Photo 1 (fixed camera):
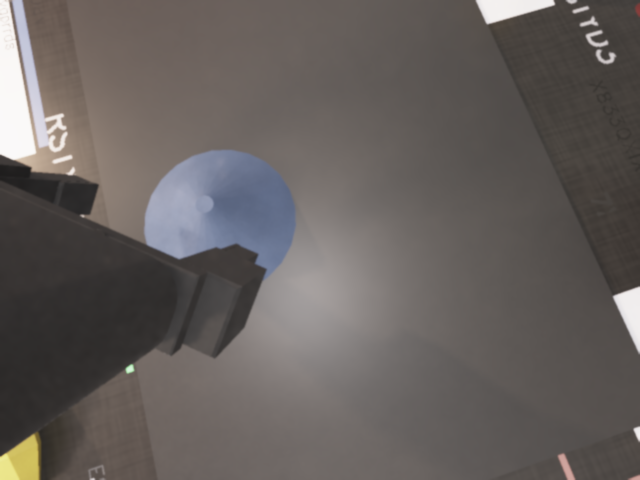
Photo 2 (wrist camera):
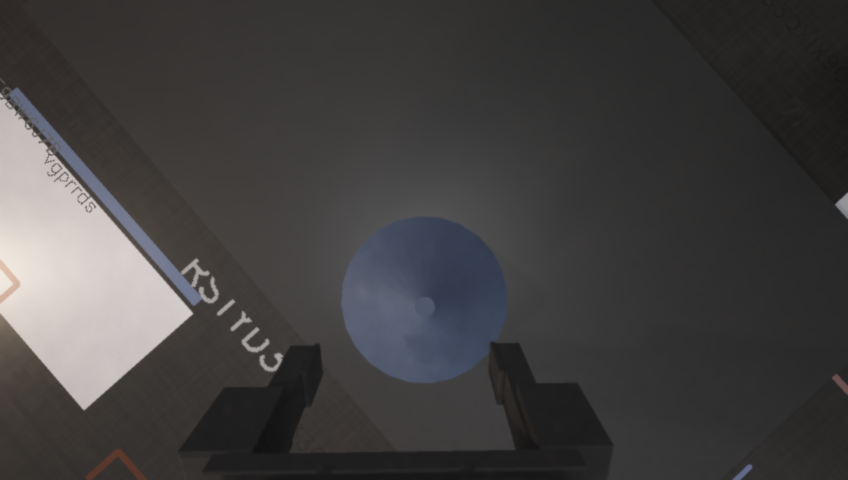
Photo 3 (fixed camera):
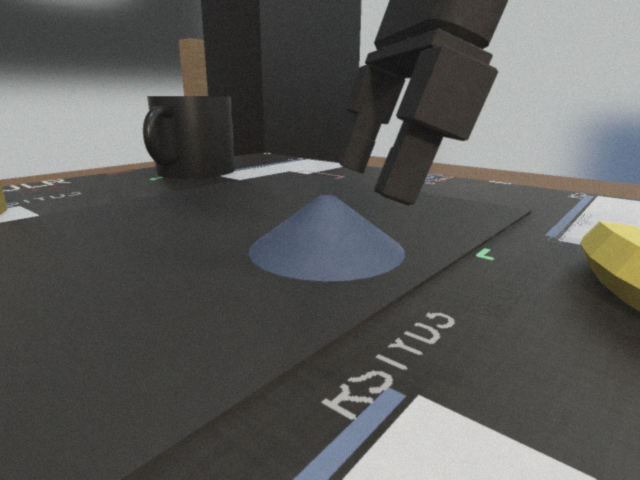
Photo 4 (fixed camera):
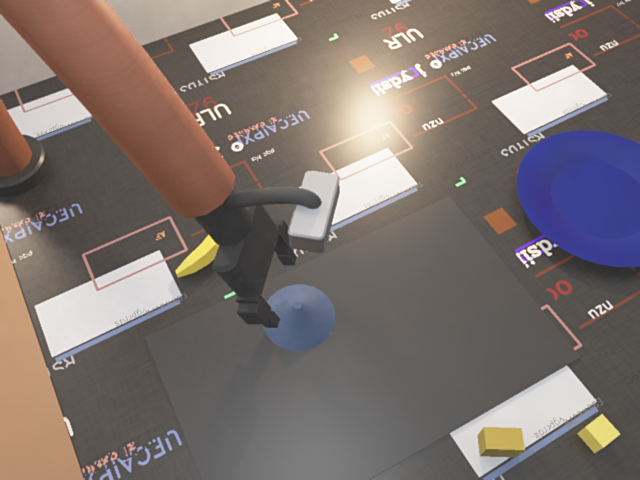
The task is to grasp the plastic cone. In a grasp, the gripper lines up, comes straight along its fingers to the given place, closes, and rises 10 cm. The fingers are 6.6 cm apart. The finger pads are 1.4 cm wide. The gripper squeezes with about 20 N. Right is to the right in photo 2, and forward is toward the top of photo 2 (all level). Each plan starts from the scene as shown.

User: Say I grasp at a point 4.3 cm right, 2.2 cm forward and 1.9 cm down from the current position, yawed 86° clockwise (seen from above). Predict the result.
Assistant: The fingers miss it, and close on air.

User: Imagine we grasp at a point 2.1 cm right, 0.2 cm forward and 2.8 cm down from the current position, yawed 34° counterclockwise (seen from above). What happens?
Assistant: It slips out of the fingers as they lift.

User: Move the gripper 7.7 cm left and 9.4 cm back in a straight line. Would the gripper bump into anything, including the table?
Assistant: No.

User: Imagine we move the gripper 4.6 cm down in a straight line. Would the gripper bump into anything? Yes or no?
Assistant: Yes
